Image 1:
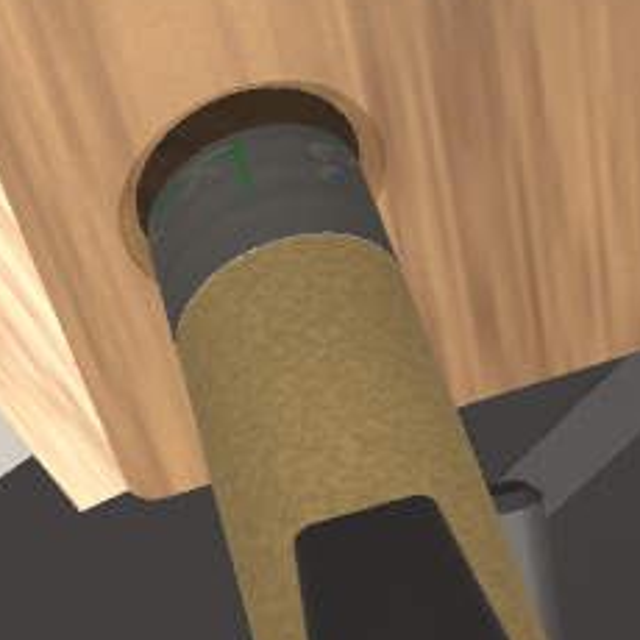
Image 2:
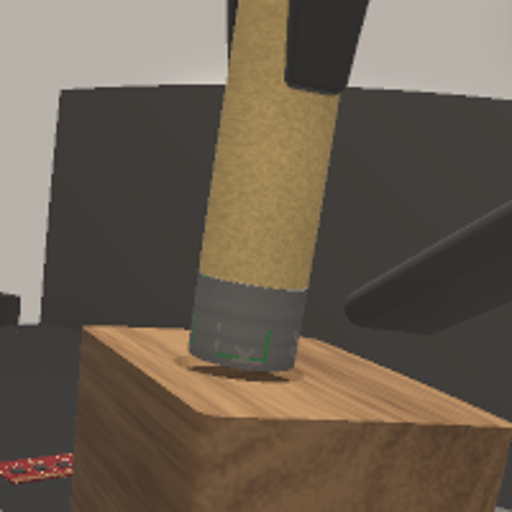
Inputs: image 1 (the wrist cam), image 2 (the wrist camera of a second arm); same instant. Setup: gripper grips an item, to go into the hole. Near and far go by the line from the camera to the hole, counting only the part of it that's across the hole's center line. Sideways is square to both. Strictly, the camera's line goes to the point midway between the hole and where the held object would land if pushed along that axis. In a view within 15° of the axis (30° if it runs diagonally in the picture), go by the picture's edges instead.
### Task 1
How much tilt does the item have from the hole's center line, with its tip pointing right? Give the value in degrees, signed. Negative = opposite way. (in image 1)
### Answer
-1
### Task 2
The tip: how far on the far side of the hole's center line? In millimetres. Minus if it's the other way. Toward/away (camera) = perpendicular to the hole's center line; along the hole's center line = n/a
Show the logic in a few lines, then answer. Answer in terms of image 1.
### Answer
Image 1: tip at (253, 211), hole at (250, 196)
Image 2: tip at (240, 358), hole at (239, 367)
Let g be the gap along the axis, d the offset away from image 1's camera, and s the offset to the right in image 1
s ≈ -0.1 mm
In image 1 it looks 1.5 mm out along the axis: 0.63 g + 0.77 d = 1.5
In image 2 it looks 1.7 mm out along the axis: 0.98 g - 0.16 d + 0.08 s = 1.7
Solving: g = 1.8 mm, d = 0.5 mm
So: +0.5
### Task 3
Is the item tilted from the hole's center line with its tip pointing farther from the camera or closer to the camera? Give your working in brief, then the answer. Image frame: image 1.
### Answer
Tip at (253, 211)
30 mm back along its center line: (325, 431)
If it were straight, that would be at (318, 421)
The difference has a component of 12.0 px farther from the camera
At about 7.74 px/mm, that's 12.0 / 7.74 = 1.6 mm
Its tail end leans asin(1.6 / 30) = 3° that way, so its tip points closer to the camera
So: Closer
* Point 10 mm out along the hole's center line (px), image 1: (270, 260)
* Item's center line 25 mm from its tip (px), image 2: (260, 232)
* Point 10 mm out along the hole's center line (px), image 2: (245, 317)
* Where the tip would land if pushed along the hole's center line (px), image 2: (239, 367)
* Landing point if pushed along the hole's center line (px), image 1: (249, 200)
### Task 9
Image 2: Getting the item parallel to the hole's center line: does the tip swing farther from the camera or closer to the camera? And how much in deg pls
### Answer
2° closer
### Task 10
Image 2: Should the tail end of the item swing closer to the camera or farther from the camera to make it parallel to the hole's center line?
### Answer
Farther
